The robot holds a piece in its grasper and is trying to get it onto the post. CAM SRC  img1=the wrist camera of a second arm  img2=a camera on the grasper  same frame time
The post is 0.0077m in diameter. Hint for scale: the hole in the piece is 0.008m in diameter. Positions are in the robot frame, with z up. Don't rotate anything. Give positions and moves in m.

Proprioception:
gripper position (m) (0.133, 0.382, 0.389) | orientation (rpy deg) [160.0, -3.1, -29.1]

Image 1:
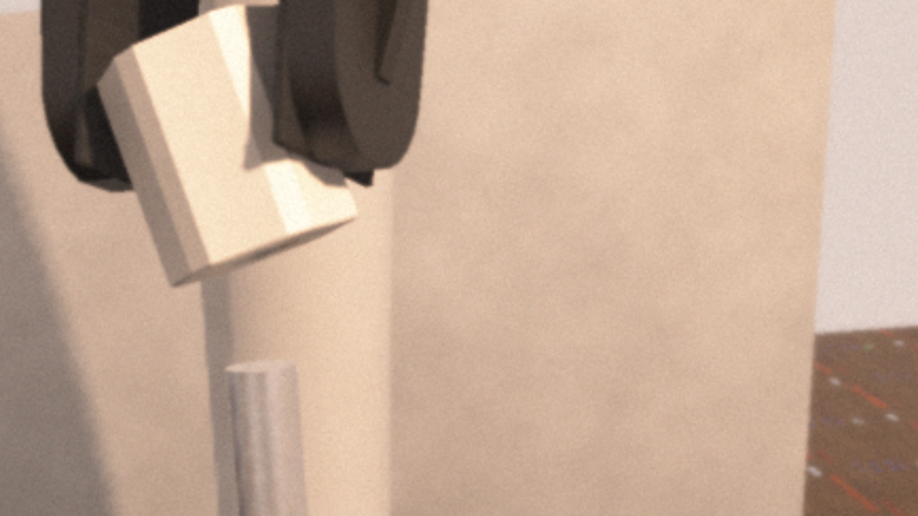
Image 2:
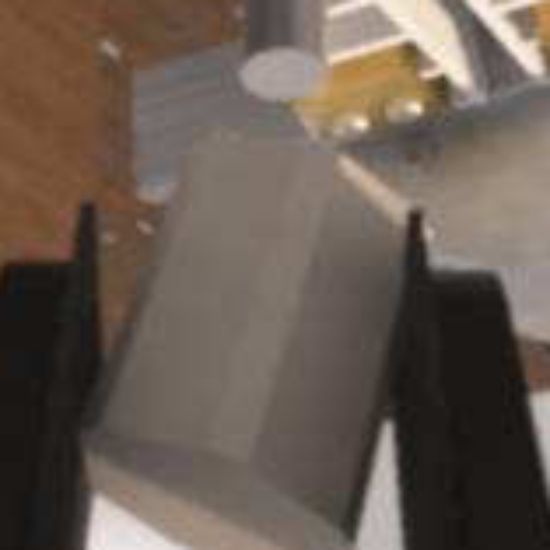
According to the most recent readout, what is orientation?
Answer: [160.0, -3.1, -29.1]
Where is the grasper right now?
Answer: (0.133, 0.382, 0.389)
